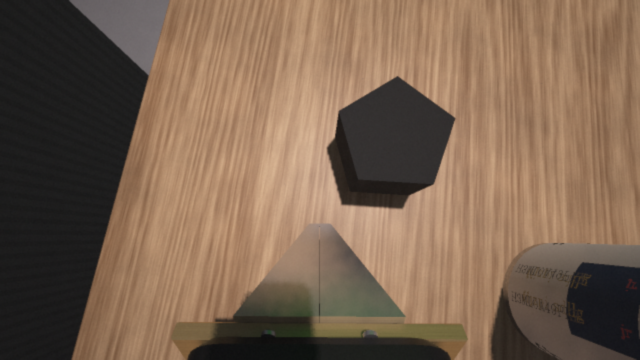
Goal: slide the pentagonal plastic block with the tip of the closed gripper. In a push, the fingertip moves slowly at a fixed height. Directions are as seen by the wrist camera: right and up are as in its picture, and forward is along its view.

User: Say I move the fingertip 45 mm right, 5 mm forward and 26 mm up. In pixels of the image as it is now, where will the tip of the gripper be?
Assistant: (402, 177)

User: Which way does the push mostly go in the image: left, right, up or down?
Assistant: right

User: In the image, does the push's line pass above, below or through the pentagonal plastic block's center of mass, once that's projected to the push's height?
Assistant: Below it

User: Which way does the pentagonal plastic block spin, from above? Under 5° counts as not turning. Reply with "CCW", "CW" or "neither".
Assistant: CCW
